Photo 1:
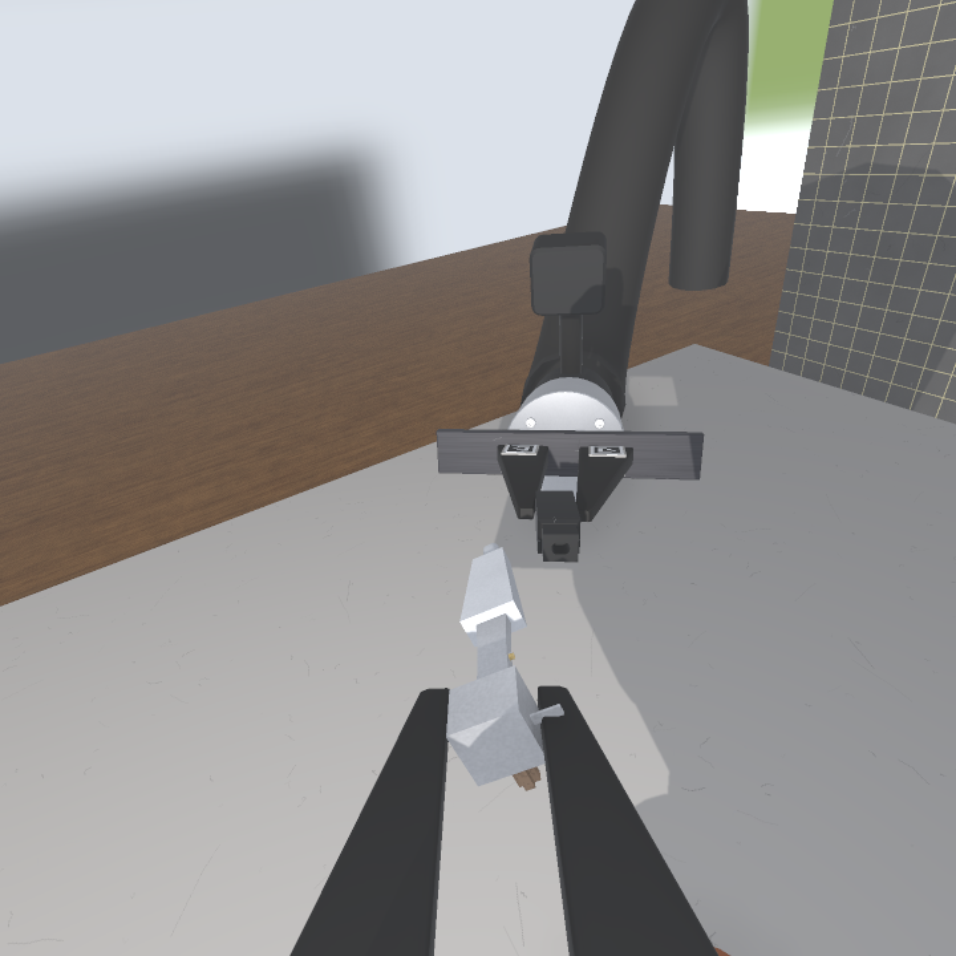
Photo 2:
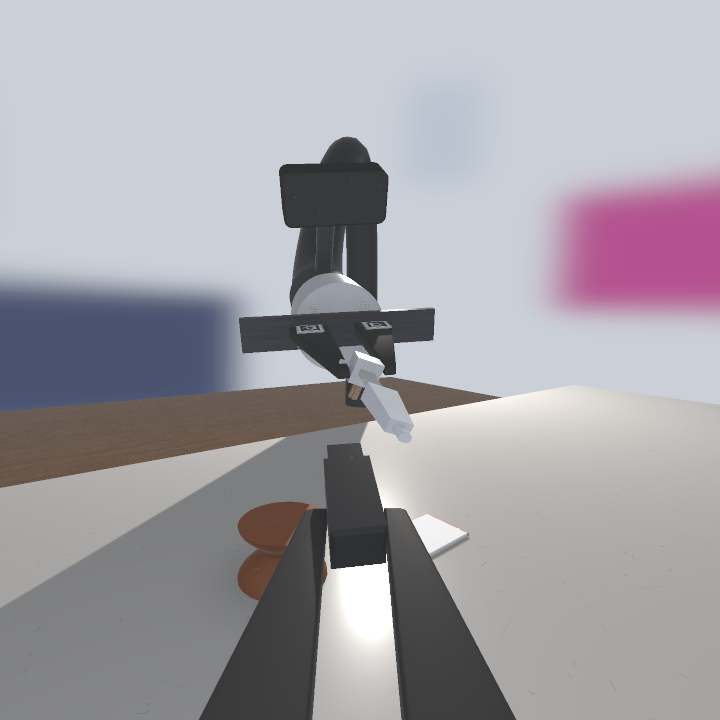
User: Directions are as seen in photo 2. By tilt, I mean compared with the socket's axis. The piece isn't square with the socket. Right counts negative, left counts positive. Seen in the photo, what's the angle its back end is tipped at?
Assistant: 5°
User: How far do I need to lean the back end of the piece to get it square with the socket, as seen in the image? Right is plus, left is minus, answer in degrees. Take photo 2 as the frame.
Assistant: 5°
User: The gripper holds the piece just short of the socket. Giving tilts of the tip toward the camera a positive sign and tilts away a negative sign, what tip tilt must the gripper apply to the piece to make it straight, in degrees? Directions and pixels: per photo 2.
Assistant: -3°
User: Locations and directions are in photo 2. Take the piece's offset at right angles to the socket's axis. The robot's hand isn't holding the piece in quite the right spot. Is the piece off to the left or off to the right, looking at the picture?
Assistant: It's off to the right.
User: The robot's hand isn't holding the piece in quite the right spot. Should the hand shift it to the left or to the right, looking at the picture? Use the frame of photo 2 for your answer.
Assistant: It should shift it to the left.
